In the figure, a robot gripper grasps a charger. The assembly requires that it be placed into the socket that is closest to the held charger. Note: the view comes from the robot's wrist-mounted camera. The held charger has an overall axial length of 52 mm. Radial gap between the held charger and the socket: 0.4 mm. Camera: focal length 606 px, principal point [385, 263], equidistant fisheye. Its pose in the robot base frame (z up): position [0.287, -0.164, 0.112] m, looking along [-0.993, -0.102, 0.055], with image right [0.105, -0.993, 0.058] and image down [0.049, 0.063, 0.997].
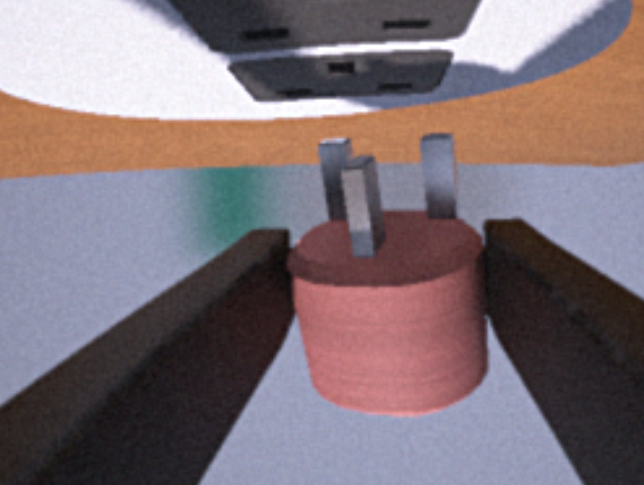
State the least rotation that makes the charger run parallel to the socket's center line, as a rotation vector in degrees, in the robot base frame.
[-6, 21, 0]

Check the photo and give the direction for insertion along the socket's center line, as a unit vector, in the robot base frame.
[0.00, 0.00, -1.00]

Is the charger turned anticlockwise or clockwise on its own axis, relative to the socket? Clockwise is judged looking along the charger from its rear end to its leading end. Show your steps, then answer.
Across its leading end, its midline runs from [302, 153] to [443, 146]
Matched to the socket, that would run from [297, 160] to [443, 140]
So it's rolled about 19° anticlockwise
Answer: anticlockwise

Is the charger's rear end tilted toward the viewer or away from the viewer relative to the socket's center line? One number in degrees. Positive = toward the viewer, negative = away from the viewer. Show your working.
If it were straight, the charger would be seen about 82° from end-on
It's seen about 104° from end-on
Its rear end leans 104 - 82 = 22° away from the viewer, so its leading end points toward the viewer
Answer: -22

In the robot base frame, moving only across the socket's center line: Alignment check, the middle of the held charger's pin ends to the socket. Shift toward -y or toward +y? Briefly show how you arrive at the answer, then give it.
Move to the right ≈ -4.6 mm, along [0.07, -1.00, 0.00]
Move away from the viewer ≈ 6.0 mm, along [-1.00, -0.07, 0.00]
y: -4.6 × -1.0 + 6.0 × -0.07 = 4.2 mm
Answer: +y

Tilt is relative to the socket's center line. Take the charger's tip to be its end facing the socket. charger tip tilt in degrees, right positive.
-5

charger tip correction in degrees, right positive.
5

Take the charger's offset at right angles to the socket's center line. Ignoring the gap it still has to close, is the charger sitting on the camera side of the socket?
Yes

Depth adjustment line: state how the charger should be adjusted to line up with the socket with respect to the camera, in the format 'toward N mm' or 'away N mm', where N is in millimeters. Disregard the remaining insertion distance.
away 6.0 mm
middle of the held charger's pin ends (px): [370, 149]
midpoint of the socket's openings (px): [343, 78]
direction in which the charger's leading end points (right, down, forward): [-0.12, -0.90, -0.42]
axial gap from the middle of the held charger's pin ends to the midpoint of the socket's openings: 15.9 mm
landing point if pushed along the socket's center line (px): [365, 69]
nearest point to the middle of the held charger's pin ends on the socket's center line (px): [347, 155]
